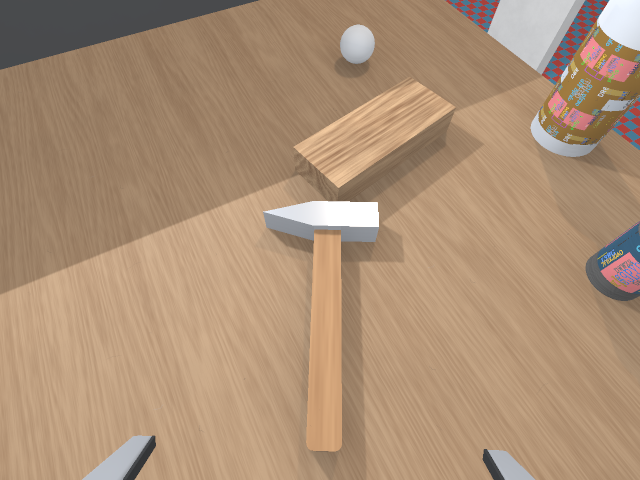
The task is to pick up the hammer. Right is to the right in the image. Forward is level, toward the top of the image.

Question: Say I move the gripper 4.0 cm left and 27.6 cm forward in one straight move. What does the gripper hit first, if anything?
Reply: Nothing

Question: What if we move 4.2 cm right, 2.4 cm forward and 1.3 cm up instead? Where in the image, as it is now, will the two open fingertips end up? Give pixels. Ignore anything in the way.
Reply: [280, 359] and [607, 371]

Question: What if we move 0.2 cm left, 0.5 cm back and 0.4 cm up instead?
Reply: [141, 458] and [485, 472]

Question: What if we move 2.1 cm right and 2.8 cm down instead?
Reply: [234, 443] and [509, 454]

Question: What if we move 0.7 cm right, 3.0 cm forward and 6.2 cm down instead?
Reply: [226, 379] and [437, 387]

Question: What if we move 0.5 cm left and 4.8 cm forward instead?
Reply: [171, 303] and [444, 313]

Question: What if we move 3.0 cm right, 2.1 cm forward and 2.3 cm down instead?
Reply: [260, 386] and [522, 396]

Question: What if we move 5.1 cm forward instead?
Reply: [184, 297] and [454, 307]
